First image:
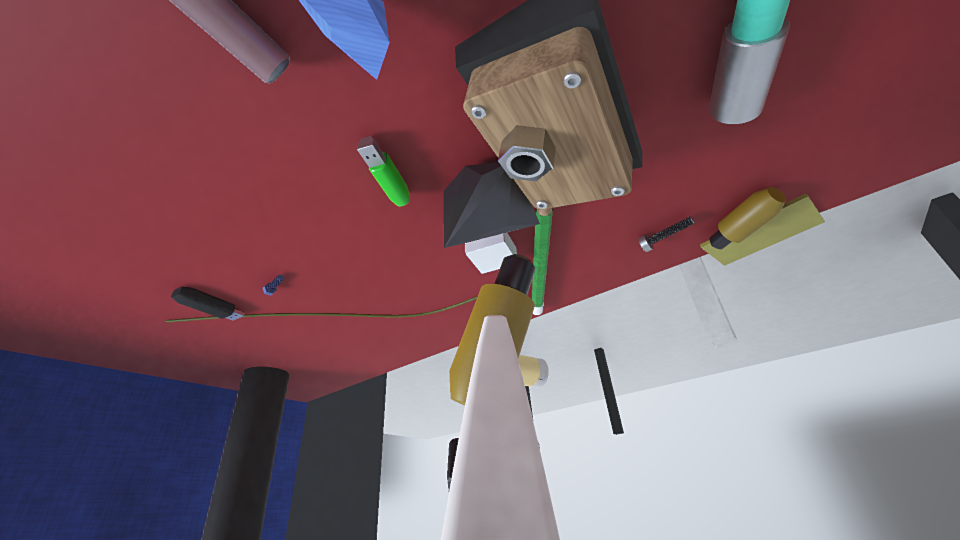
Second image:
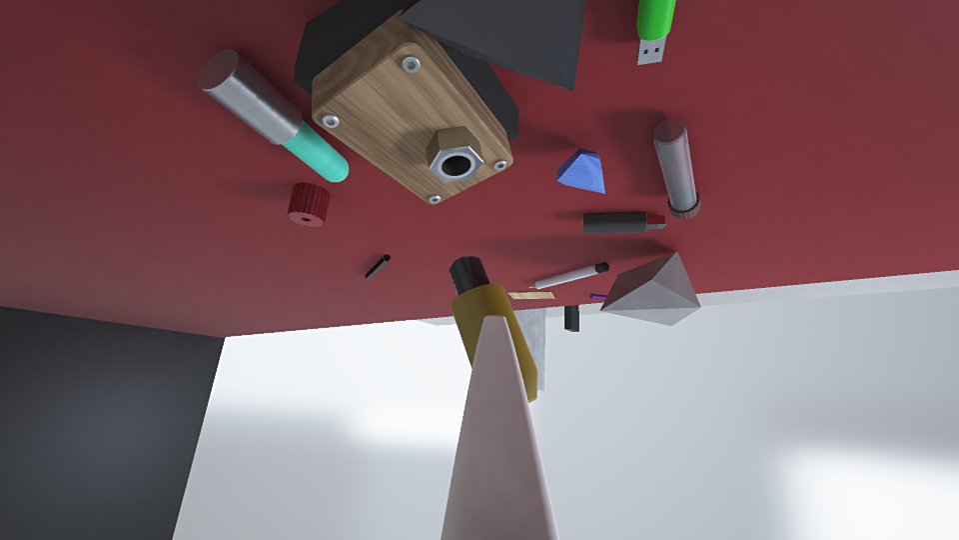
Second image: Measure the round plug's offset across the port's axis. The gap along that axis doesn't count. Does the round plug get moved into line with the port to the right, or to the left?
right
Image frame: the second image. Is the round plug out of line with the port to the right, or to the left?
left
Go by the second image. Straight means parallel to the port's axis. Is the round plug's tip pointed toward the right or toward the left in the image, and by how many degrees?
Toward the left, 10.1°
